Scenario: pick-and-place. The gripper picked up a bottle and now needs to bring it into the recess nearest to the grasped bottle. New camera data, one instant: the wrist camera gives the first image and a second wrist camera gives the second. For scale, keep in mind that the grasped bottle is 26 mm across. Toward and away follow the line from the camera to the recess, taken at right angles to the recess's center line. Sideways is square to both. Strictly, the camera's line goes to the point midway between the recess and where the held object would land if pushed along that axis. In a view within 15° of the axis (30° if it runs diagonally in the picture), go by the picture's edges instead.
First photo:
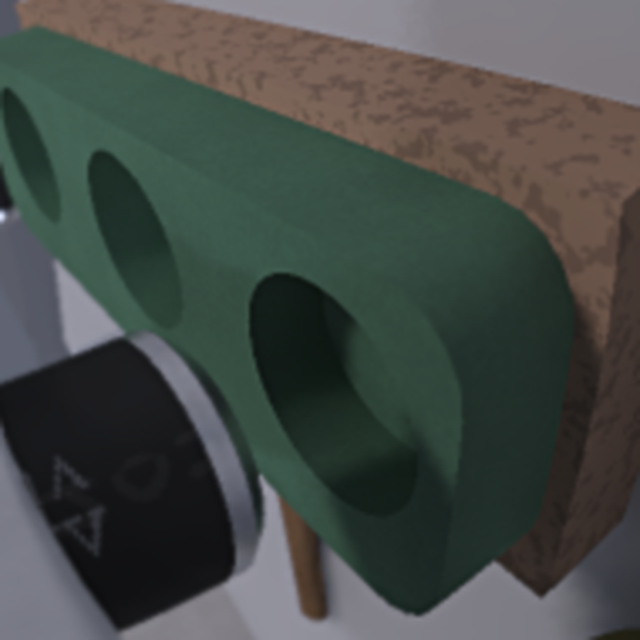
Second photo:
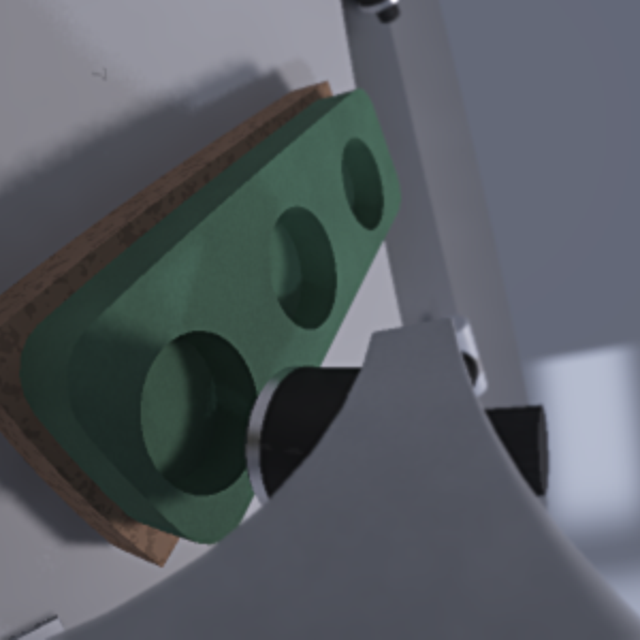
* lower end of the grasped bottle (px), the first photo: [202, 444]
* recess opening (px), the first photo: [325, 398]
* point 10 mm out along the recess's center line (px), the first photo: [245, 445]
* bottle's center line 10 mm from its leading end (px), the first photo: [106, 489]
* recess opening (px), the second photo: [206, 414]
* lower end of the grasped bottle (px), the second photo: [286, 443]
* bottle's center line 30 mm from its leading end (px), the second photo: [475, 453]
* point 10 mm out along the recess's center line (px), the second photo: [251, 419]
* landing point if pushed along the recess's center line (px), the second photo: [216, 435]
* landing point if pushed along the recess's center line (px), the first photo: [329, 372]

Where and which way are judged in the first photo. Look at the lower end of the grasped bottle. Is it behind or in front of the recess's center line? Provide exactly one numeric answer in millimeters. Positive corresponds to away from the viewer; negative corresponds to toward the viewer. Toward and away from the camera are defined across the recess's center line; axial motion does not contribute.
-4.0

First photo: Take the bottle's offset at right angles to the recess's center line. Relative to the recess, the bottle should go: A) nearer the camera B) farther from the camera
B

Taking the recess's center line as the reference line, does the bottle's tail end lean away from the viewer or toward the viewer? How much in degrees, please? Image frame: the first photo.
toward, 2.2 degrees

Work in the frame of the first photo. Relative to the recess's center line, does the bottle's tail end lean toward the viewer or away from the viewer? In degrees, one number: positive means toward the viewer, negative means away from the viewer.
+2.2

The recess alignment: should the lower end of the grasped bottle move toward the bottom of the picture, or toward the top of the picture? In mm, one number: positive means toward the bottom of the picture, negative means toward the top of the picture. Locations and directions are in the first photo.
+2.1

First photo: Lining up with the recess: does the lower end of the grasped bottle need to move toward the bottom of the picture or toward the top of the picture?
down
